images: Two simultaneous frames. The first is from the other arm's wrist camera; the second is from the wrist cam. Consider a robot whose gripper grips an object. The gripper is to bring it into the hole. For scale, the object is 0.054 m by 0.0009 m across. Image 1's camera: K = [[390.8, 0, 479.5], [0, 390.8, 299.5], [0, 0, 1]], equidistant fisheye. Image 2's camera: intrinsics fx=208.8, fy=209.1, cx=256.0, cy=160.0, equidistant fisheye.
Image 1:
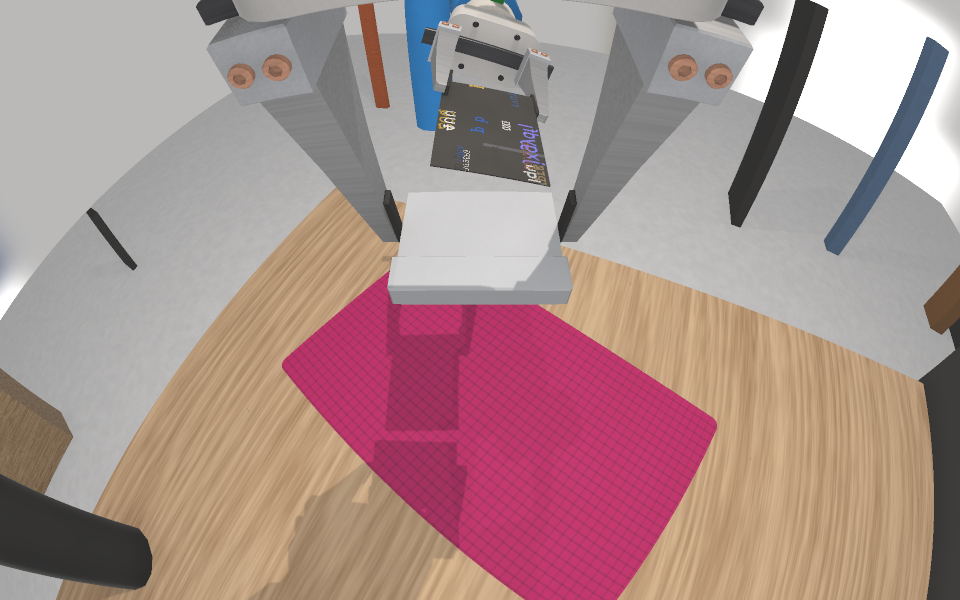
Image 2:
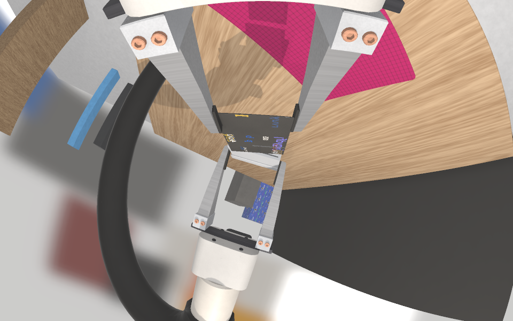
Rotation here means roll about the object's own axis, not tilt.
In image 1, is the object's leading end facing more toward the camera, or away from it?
Toward

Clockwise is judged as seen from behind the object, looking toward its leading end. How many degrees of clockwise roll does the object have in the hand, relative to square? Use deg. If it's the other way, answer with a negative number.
+5.8
